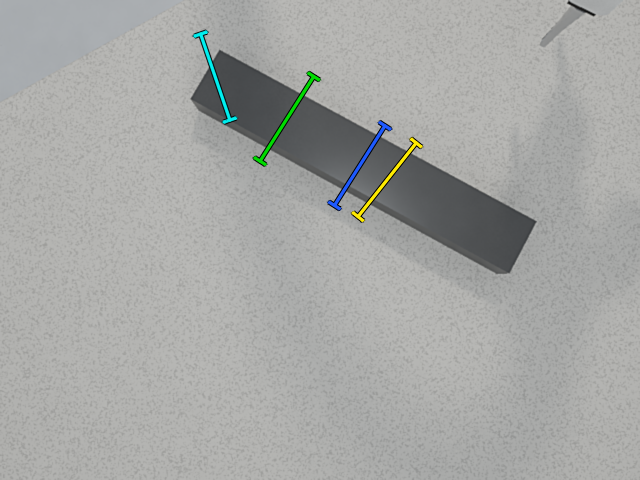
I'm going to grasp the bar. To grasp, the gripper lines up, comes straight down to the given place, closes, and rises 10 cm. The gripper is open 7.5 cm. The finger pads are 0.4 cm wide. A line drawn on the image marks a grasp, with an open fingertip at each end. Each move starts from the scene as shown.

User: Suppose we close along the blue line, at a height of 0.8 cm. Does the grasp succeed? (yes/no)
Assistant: yes

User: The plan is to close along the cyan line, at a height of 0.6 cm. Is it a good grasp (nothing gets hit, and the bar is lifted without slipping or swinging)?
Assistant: No

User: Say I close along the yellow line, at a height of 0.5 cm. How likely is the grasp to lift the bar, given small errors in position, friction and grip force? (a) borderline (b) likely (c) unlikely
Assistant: b
